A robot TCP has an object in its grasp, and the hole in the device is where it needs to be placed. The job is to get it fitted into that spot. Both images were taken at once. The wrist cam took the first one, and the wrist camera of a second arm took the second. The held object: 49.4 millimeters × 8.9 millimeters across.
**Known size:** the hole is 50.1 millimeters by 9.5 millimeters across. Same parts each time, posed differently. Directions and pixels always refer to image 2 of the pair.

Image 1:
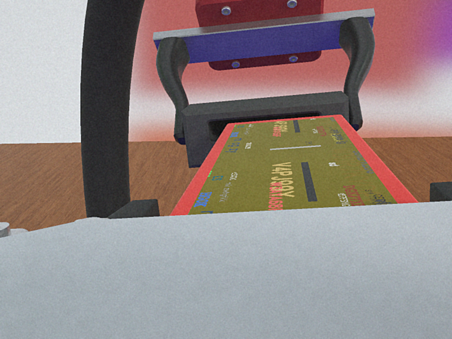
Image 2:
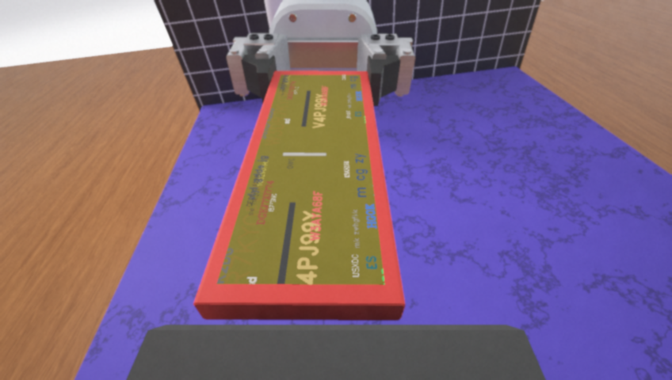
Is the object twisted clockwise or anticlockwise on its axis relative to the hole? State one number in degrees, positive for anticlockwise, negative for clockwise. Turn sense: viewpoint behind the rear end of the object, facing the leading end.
0
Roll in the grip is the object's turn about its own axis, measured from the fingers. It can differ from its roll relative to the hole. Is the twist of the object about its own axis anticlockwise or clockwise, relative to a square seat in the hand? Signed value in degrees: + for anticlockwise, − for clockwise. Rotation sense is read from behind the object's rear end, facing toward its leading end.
0
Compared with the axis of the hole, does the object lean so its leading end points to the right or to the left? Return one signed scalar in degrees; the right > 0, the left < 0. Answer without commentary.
0
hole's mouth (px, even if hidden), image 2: (337, 340)

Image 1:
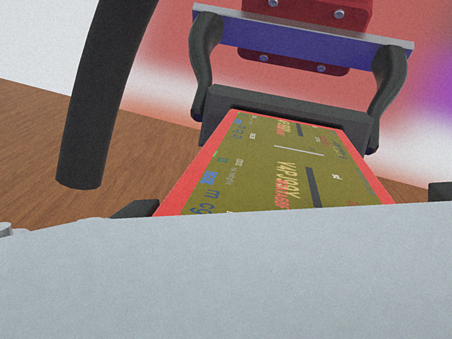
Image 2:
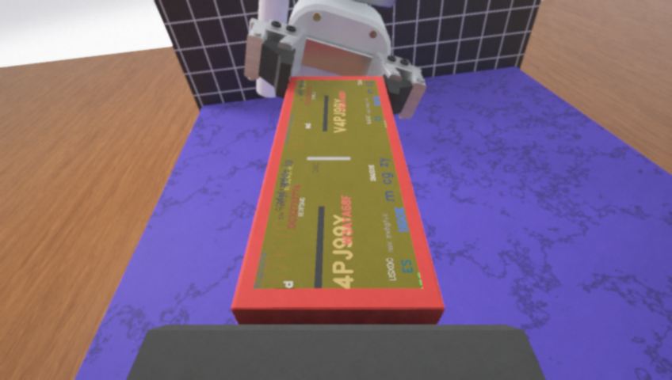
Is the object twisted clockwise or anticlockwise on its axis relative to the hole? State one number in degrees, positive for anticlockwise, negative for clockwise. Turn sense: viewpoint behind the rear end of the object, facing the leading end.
0
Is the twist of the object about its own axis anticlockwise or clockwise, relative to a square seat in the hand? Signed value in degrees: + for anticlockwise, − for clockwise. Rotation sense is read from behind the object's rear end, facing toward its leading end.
-16
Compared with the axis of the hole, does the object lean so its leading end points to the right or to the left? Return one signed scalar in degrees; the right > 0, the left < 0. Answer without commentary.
0
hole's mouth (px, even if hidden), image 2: (337, 340)

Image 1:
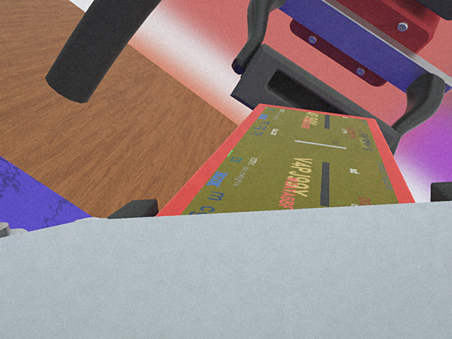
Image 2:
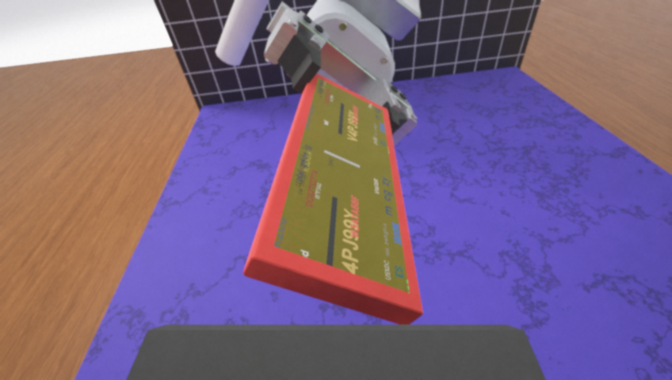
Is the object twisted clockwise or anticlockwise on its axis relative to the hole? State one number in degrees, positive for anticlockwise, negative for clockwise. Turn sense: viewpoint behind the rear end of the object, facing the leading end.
26
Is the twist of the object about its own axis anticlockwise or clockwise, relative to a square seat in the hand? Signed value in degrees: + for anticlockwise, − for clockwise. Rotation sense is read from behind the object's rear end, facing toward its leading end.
-12
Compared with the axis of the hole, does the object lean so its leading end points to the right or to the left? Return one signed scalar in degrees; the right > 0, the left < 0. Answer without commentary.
-3
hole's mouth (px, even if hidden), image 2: (337, 340)

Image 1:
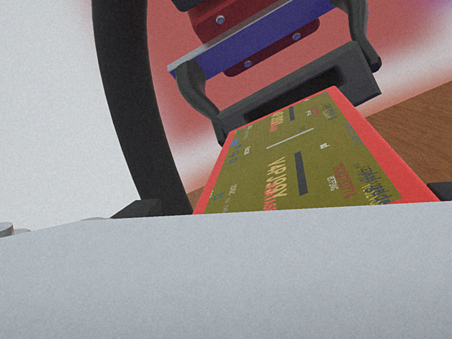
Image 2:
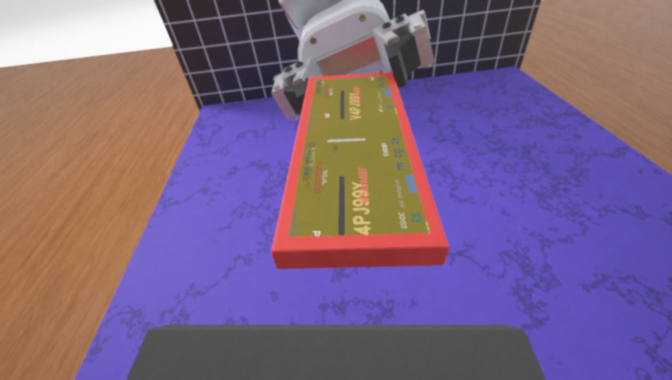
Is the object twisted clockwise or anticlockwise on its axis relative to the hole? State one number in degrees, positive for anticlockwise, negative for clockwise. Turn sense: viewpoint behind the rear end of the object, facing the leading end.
-4
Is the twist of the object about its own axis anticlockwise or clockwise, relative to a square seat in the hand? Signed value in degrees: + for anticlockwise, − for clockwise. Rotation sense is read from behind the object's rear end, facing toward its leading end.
20
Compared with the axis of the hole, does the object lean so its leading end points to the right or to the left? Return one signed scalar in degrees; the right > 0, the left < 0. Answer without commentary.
-1
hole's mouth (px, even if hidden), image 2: (337, 340)
